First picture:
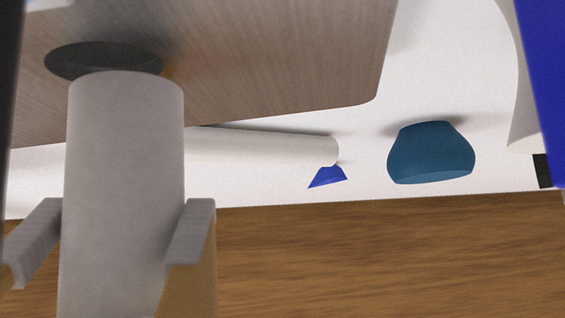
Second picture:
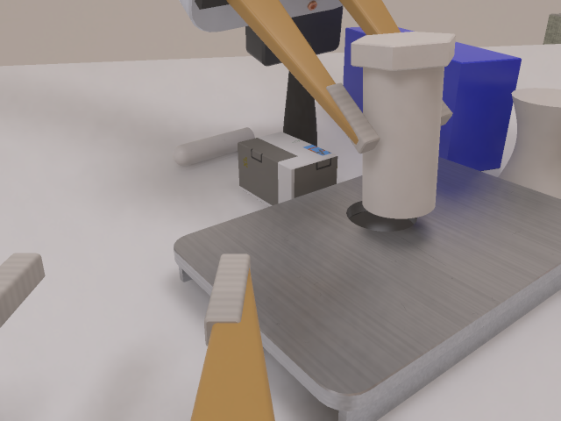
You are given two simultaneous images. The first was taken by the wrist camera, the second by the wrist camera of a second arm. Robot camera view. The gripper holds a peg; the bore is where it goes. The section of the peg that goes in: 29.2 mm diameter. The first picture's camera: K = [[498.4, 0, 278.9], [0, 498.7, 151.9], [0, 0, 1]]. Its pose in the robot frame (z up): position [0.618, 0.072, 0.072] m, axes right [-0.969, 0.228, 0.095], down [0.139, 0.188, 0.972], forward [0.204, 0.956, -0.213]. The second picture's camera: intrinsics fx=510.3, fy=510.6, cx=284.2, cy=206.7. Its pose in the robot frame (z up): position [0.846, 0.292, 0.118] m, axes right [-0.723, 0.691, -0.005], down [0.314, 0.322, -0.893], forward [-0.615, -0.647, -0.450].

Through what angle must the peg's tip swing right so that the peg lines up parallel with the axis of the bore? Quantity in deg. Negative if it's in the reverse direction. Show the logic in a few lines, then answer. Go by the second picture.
Tip at [398, 203]
50 mm back along its center line: [402, 80]
If it were straight, that would be at [411, 81]
The difference has a component of 8.8 px left
At about 2.77 px/mm, that's 8.8 / 2.77 = 3.2 mm
Its tail end leans asin(3.2 / 50) = 4° that way, so its tip points right
So: -4
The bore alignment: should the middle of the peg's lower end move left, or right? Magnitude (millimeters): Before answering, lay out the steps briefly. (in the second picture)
Tip at [398, 203], bore at [381, 214]
Gap along the axis ≈ 6.4 mm
Pushed straight in, it lands at [396, 216]
Its miss has a component of 15.7 px right
Scale that way ≈ 2.44 px/mm
Offset = 15.7 / 2.44 = 6.4 mm
So: left, 6.4 mm
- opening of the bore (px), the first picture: [105, 66]
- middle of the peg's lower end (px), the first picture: [128, 94]
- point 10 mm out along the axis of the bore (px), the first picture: [106, 102]
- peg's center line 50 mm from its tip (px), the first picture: [124, 287]
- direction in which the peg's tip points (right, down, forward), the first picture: [-0.06, -0.96, 0.27]
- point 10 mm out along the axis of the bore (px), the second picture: [383, 192]
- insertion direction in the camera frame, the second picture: [0.01, 0.89, 0.45]
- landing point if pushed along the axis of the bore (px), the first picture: [127, 71]
